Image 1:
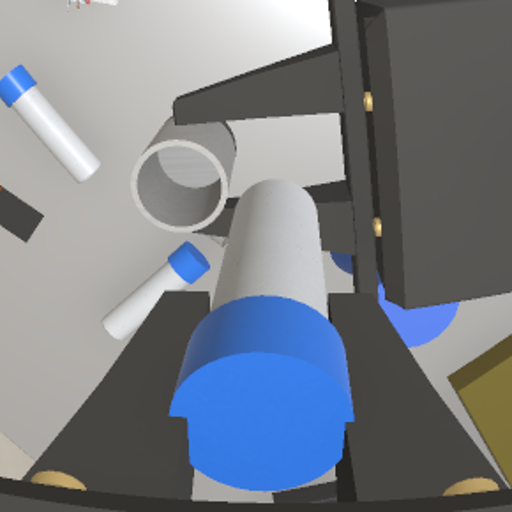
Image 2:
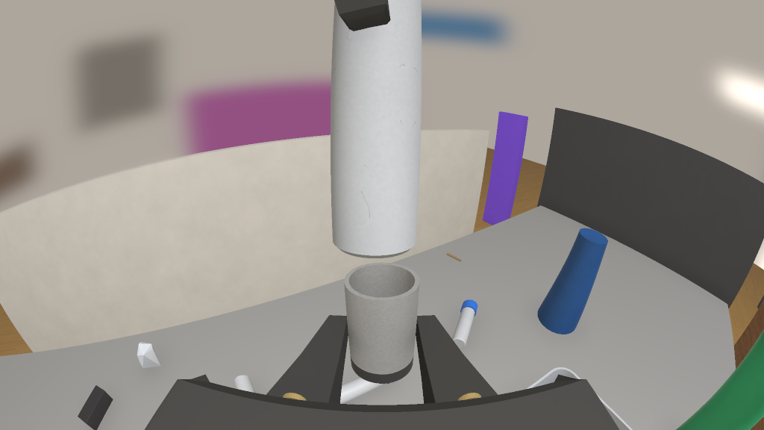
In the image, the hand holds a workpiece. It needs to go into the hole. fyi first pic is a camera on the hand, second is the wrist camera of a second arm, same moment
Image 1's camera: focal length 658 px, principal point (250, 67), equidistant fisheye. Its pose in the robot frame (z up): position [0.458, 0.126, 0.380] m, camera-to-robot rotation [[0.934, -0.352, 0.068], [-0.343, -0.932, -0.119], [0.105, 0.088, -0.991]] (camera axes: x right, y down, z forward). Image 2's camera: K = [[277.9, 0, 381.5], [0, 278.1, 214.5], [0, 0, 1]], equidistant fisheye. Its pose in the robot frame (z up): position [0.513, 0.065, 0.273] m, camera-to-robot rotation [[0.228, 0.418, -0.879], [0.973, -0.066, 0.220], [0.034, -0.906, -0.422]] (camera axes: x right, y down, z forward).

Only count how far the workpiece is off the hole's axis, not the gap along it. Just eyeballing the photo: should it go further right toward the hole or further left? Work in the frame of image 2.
It should go further right.

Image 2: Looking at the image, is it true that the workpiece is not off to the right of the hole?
Yes
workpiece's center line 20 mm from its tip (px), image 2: (375, 151)
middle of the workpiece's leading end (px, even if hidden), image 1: (275, 216)
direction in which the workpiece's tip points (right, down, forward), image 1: [0.06, -0.13, 0.99]
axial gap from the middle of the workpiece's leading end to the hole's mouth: 23.6 mm
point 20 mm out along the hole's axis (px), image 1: (167, 214)

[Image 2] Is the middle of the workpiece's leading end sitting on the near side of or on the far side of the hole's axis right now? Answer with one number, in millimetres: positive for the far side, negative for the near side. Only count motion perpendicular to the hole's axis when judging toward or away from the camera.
-24.9
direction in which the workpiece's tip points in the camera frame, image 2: [-0.02, 0.96, 0.27]
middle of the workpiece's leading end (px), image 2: (374, 243)

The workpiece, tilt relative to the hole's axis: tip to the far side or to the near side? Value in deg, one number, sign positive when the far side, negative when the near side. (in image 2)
-1.4
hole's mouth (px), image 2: (381, 279)
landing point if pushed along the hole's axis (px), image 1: (275, 183)
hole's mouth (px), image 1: (178, 187)
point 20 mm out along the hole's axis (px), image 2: (382, 222)
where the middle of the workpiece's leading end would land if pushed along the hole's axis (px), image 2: (375, 326)
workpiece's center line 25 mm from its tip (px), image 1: (272, 263)

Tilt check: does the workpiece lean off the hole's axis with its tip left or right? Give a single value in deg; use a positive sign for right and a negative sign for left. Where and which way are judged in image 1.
1.6

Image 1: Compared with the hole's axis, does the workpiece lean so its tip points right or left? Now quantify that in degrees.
1.6° right
